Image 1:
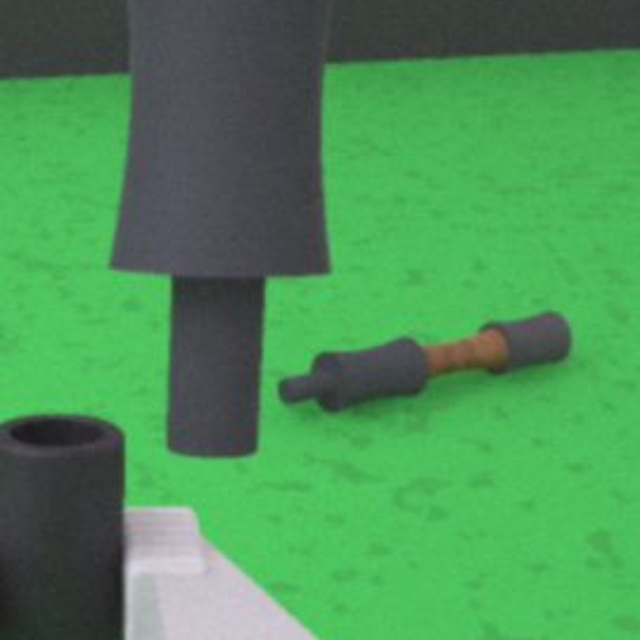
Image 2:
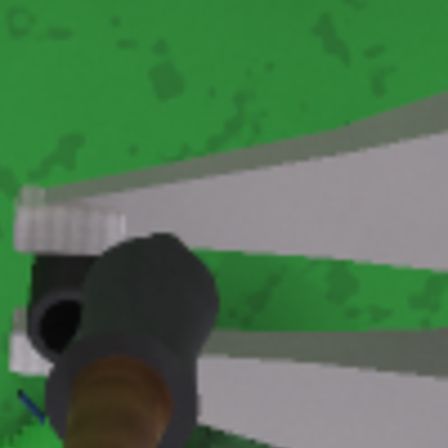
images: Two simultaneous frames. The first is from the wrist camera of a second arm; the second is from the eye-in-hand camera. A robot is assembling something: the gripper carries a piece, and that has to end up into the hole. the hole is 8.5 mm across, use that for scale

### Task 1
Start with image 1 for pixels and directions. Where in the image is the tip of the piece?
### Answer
(211,450)

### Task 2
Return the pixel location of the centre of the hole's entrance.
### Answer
(56,431)

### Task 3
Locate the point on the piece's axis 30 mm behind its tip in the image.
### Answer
(227,61)

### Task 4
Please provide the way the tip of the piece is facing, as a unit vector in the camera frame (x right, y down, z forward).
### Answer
[-0.02, 0.98, 0.21]

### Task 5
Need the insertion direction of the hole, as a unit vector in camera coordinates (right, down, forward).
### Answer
[0.00, 0.94, 0.34]

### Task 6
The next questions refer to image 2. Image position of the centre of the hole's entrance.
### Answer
(70,328)

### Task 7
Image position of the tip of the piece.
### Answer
(163,257)

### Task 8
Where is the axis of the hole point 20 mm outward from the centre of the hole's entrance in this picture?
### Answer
(65,399)

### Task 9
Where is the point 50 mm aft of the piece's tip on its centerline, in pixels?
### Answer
(110,438)

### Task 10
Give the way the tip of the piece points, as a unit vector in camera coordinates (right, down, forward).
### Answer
[0.18, -0.32, 0.93]

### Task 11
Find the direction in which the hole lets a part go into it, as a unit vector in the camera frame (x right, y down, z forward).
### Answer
[0.04, -0.34, 0.94]

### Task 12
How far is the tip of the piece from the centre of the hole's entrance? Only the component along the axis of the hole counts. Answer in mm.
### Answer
2.1 mm

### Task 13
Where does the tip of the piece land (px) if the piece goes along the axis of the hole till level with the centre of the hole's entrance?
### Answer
(162,250)

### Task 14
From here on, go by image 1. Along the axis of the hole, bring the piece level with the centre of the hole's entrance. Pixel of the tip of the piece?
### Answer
(210,475)

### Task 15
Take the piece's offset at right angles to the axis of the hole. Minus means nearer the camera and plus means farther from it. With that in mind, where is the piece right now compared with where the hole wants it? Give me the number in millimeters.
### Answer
-11.1 mm

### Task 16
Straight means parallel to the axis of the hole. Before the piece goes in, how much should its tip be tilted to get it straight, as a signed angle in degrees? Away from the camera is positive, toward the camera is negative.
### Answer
+8°

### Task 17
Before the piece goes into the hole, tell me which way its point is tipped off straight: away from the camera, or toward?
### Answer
Toward

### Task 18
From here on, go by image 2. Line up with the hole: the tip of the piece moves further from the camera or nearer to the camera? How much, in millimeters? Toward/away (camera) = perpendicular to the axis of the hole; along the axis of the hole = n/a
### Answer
Further, 11.7 mm
